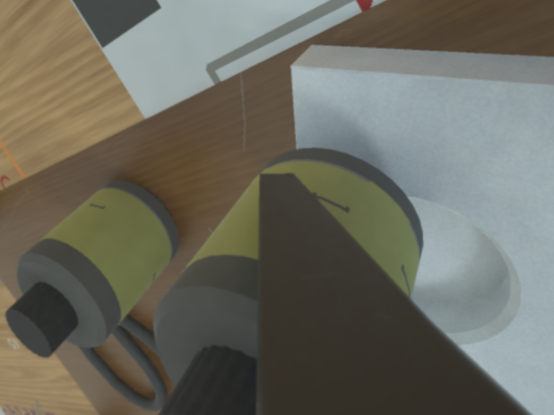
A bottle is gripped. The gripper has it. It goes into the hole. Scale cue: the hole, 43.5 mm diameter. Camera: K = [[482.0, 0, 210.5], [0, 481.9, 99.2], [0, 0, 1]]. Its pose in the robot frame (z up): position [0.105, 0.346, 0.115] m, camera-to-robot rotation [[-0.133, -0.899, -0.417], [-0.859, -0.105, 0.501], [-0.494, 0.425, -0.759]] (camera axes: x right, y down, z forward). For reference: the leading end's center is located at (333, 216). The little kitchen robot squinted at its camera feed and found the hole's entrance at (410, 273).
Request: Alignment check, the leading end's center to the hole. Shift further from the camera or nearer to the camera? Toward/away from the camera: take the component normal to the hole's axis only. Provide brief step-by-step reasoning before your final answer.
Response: Leading end at (333, 216), hole at (410, 273)
Gap along the axis ≈ 10.1 mm
Pushed straight in, it lands at (345, 192)
Its miss has a component of 48.9 px nearer to the camera
Scale that way ≈ 2.94 px/mm
Offset = 48.9 / 2.94 = 16.6 mm
Answer: further

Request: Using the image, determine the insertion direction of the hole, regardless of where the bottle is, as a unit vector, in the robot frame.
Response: [0.00, 0.00, -1.00]

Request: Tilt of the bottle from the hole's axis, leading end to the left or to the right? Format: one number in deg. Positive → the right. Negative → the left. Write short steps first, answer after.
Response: Leading end at (333, 216)
30 mm back along its center line: (286, 312)
If it were straight, that would be at (286, 312)
The difference has a component of 0.0 px to the left
At about 5.49 px/mm, that's 0.0 / 5.49 = 0.0 mm
Its tail end leans asin(0.0 / 30) = 0° that way
Answer: 0

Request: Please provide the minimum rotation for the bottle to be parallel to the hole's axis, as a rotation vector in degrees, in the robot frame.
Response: [0, 0, 0]

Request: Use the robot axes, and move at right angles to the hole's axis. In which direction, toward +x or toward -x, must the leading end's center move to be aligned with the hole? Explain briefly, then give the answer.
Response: Move to the right ≈ 20.8 mm, along [-0.24, -0.97, 0.00]
Move further from the camera ≈ 16.6 mm, along [-0.97, 0.24, 0.00]
x: 20.8 × -0.24 + 16.6 × -0.97 = -21.1 mm
Answer: -x

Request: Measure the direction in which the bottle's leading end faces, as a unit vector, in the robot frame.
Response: [0.00, 0.00, -1.00]

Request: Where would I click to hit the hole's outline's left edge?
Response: (328, 236)

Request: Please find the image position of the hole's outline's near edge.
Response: (437, 211)

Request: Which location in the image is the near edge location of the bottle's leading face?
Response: (350, 157)

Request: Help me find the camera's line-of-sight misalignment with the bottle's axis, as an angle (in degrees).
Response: 43

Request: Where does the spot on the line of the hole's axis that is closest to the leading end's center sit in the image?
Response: (403, 302)

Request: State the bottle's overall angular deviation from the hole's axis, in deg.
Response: 0
